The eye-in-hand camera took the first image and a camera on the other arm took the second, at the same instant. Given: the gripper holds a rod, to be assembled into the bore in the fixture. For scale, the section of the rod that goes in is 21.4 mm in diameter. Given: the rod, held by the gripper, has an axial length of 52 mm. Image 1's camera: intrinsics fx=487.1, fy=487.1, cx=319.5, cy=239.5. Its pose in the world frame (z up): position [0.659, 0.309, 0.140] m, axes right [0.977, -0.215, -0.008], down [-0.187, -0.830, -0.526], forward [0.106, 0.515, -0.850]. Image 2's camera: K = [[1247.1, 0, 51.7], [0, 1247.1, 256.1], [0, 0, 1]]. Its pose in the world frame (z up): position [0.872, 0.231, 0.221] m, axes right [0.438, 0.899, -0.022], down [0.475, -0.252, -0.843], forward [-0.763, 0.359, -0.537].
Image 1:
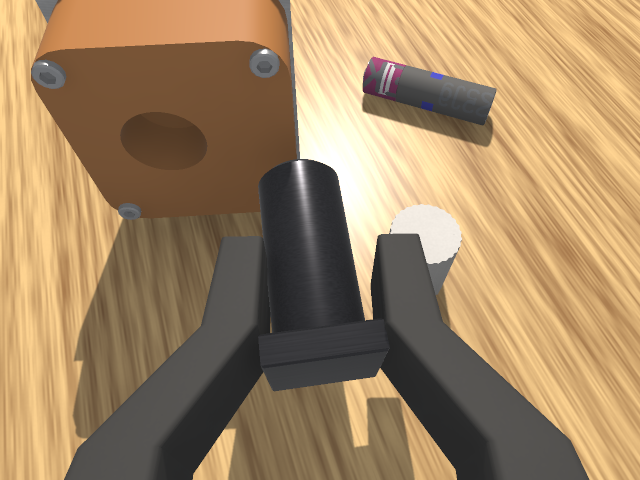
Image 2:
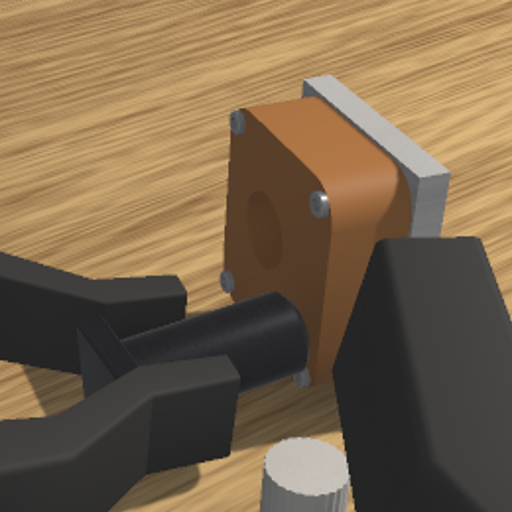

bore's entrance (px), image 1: [164, 143]
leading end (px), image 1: [297, 178]
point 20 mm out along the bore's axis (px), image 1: [156, 205]
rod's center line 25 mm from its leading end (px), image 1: [309, 263]
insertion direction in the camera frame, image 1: [-0.07, -0.85, 0.53]
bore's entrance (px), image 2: [263, 230]
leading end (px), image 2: [291, 330]
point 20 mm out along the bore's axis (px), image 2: [194, 243]
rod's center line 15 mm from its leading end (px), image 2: [238, 348]
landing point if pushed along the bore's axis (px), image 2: [321, 323]
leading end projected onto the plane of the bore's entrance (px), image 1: [296, 155]

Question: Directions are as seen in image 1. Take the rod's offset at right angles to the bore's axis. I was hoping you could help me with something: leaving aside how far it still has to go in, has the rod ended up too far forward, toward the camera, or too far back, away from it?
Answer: back

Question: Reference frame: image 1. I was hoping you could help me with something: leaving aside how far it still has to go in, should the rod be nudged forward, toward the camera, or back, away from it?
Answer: forward

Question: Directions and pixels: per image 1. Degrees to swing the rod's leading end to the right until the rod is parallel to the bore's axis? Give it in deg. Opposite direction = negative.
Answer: 5

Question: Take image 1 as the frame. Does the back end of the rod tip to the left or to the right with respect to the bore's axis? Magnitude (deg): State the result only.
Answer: right, 5°

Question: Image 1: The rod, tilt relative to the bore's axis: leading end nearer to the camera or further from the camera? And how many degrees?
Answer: nearer, 4°

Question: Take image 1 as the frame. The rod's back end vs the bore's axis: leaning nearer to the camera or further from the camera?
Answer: further
